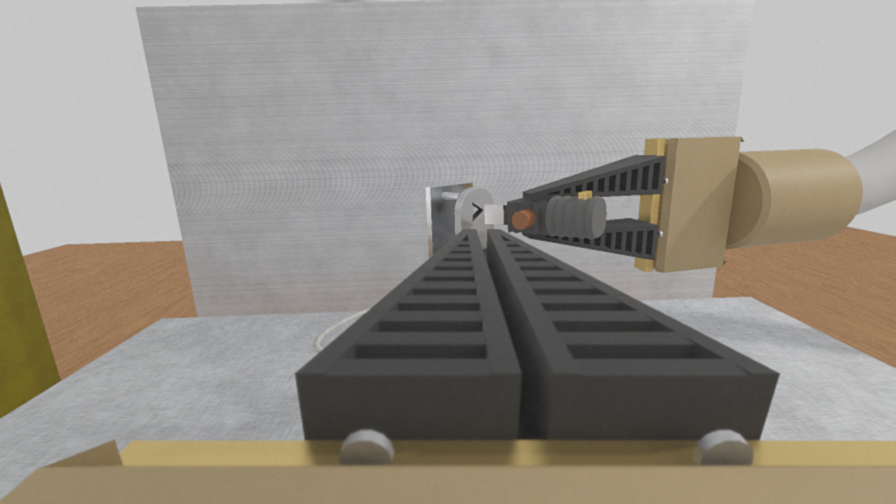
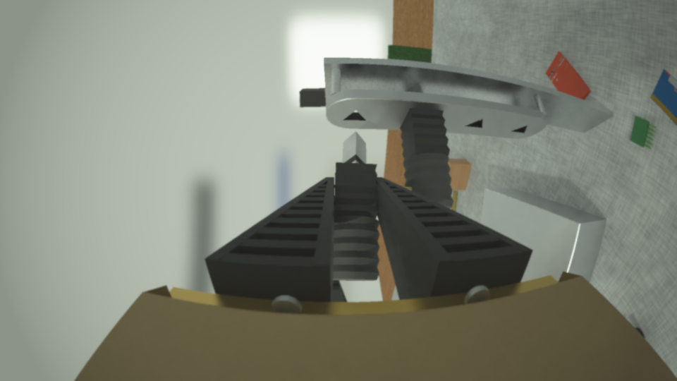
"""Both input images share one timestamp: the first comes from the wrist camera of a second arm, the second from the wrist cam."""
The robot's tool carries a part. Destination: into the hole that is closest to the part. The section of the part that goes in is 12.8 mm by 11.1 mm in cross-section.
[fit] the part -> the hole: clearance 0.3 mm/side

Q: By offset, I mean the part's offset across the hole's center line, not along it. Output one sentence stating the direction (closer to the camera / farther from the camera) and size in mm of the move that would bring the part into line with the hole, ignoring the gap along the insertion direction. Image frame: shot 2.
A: Move it 2 mm closer to the camera.

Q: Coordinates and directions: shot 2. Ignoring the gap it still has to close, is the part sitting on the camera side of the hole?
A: No
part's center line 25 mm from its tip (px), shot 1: [521, 214]
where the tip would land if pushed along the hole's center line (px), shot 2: [354, 118]
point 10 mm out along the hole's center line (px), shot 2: [355, 133]
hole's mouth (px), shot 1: [476, 211]
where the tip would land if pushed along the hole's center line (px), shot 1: [474, 211]
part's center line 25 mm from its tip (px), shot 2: [354, 180]
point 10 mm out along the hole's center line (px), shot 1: [487, 212]
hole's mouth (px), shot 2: [355, 117]

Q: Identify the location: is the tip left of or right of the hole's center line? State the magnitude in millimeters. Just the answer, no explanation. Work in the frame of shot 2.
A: 0 mm
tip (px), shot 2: [355, 138]

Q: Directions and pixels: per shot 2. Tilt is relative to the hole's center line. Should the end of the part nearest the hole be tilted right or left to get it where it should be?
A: left

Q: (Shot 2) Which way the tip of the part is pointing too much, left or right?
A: It points too much to the right.
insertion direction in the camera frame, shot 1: [-0.69, -0.16, 0.70]

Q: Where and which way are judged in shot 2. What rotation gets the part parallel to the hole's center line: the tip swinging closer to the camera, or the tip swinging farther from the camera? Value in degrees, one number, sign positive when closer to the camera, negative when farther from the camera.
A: 10

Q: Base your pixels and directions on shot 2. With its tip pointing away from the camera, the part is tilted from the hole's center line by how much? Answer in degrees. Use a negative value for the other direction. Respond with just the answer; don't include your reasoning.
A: 10
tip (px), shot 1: [487, 213]

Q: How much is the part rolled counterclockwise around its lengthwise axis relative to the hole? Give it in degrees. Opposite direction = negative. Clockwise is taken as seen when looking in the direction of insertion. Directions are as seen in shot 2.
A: 0
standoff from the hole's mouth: 12 mm

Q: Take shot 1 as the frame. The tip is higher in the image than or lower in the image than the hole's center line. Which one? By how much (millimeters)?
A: 0 mm

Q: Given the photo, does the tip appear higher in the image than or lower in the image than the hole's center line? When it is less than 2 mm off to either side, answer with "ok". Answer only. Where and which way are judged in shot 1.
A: ok
